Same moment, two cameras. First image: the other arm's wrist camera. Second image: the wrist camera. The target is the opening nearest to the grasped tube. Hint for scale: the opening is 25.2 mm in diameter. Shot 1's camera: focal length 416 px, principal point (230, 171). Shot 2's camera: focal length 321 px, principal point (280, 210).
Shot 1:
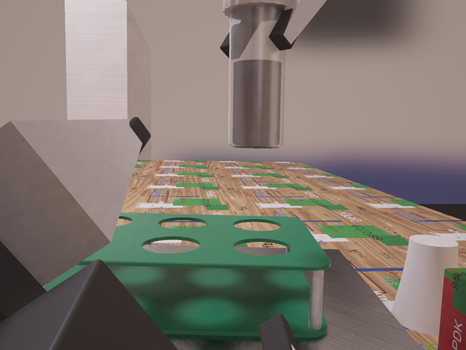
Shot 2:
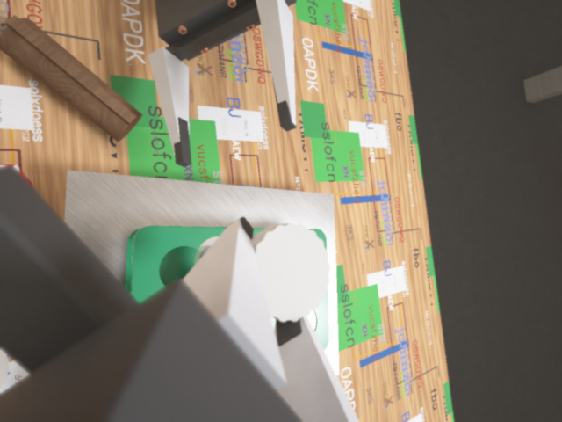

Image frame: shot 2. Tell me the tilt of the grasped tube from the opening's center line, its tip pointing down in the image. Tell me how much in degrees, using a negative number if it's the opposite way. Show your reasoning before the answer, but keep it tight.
Tip at (218, 261)
50 mm back along its center line: (276, 269)
If it were straight, that would be at (275, 267)
The difference has a component of 1.1 px down in the image
At about 3.3 px/mm, that's 1.1 / 3.3 = 0.3 mm
Its back end leans asin(0.3 / 50) = 0° that way
So: 0

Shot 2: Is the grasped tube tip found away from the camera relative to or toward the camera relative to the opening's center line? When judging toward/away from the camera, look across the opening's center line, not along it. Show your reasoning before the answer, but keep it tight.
Shot 2: tip at (218, 261), opening at (183, 269)
Shot 1: tip at (255, 147), opening at (262, 246)
Let g be the gap along the axis, d the offset away from shot 2's camera, and s the offset downward in shot 2
s ≈ -6.4 mm
In shot 2 it looks 13.4 mm out along the axis: 0.26 g + 0.96 d + 0.07 s = 13.4
In shot 1 it looks 38.9 mm out along the axis: 0.96 g + 0.04 d + 0.28 s = 38.9
Solving: g = 42.3 mm, d = 3.0 mm
So: away

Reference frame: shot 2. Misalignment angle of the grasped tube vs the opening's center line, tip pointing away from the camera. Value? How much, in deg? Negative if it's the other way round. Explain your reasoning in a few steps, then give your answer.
If it were straight, the grasped tube would be seen about 20° from end-on
It's seen about 21° from end-on
Its back end leans 21 - 20 = 1° away from the camera, so its tip points toward the camera
So: -1

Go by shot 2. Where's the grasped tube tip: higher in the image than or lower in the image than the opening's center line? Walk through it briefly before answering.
Tip at (218, 261), opening at (183, 269)
Gap along the axis ≈ 42.4 mm
Pushed straight in, it lands at (191, 258)
Its miss has a component of 12.0 px up in the image
Scale that way ≈ 1.87 px/mm
Offset = 12.0 / 1.87 = 6.4 mm
So: higher
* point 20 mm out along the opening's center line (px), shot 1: (263, 200)
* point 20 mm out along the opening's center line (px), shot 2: (193, 271)
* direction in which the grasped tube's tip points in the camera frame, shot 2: [-0.52, 0.09, 0.85]
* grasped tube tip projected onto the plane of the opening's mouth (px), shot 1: (252, 250)

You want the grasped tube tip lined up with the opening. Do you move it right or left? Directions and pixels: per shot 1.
right

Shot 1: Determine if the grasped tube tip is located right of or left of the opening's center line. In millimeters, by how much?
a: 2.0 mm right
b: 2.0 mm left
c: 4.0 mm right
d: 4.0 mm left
d
